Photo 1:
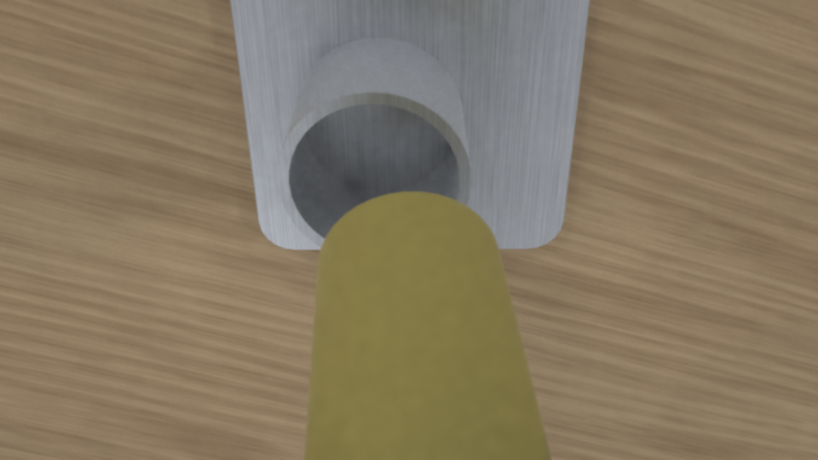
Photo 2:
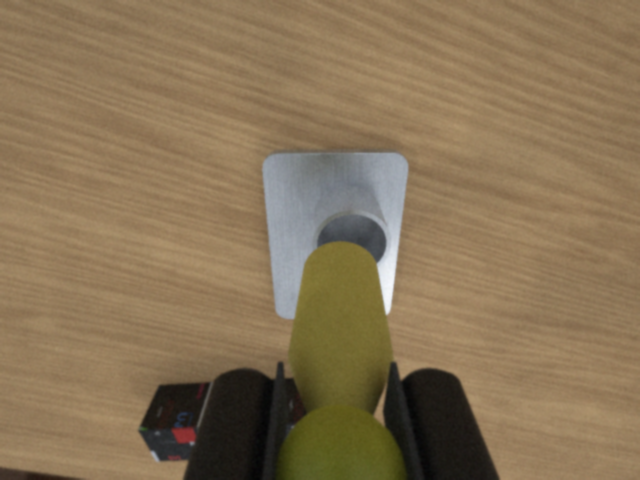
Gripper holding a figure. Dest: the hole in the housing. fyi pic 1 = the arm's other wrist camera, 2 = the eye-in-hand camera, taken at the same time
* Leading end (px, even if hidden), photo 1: (409, 266)
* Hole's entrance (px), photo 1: (374, 183)
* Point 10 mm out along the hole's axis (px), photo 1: (371, 217)
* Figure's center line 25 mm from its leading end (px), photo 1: (421, 407)
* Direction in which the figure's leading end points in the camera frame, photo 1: [-0.05, -0.57, 0.82]
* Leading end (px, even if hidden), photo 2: (340, 273)
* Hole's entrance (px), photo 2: (351, 245)
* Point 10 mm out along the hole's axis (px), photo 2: (353, 260)
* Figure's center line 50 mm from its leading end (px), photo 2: (340, 418)
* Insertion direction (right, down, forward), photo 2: [0.00, -0.50, 0.86]
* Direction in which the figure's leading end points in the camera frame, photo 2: [0.05, -0.47, 0.88]
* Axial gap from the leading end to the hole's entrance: 20 mm
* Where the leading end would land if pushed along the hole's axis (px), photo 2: (337, 242)
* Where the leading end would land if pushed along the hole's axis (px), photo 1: (409, 192)
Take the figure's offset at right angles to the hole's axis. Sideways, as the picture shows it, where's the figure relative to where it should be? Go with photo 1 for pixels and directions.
Too far right
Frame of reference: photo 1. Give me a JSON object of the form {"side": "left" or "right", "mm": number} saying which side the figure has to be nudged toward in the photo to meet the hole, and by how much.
{"side": "left", "mm": 5}
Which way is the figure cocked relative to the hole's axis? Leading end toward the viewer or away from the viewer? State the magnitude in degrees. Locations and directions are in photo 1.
Toward, 2 deg
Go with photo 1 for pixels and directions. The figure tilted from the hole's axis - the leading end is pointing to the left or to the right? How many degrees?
Left, 3 deg
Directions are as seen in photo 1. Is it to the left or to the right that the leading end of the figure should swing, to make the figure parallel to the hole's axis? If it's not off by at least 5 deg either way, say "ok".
ok
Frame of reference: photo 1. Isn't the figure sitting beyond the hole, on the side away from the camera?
Yes
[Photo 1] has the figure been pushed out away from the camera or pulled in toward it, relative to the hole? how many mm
pushed out away from the camera, 1 mm
